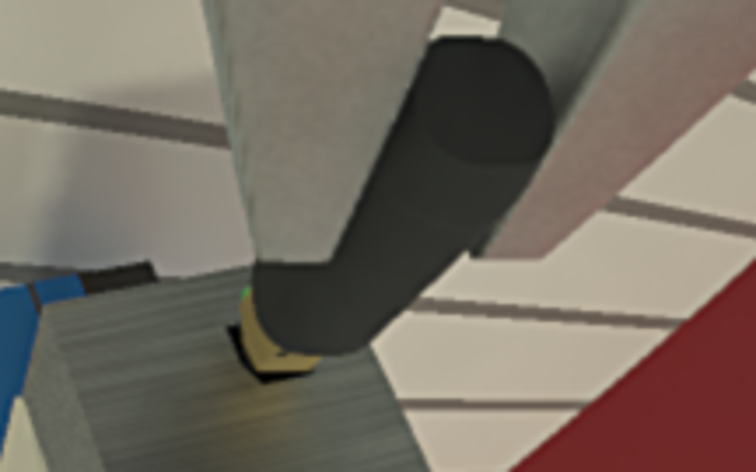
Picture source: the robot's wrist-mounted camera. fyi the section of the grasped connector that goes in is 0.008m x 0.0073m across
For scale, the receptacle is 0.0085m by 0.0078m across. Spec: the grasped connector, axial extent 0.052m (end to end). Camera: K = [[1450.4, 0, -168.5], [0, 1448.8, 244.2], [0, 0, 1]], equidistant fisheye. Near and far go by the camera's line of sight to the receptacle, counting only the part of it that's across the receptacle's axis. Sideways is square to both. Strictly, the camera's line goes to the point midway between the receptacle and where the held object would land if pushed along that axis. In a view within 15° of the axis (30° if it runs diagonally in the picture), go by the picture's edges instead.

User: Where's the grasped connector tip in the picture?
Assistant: (279, 337)
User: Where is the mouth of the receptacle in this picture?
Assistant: (274, 349)
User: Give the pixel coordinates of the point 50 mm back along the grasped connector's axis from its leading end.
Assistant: (471, 114)
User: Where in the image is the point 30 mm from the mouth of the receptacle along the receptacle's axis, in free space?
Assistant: (359, 163)
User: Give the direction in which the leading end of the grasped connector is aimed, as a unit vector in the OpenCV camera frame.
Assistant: [-0.01, 0.38, 0.93]
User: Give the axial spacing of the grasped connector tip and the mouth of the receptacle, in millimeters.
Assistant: 2 mm
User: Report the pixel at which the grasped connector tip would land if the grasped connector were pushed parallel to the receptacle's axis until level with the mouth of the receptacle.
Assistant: (273, 349)
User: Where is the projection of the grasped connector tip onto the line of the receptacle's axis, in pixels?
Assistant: (279, 337)
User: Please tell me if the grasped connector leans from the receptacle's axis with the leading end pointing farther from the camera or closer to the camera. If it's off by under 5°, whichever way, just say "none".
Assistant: Farther
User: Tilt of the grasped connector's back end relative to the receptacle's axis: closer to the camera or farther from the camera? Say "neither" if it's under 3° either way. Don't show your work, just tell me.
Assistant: Closer
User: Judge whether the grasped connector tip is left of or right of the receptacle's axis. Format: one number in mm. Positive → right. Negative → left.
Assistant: 0
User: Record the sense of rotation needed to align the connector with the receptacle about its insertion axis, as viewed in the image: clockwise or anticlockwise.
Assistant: anticlockwise
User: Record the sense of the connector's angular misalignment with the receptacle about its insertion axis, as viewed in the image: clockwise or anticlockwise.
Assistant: clockwise
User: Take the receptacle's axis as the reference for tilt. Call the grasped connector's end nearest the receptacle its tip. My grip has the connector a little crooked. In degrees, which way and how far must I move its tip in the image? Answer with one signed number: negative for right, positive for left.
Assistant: -7°
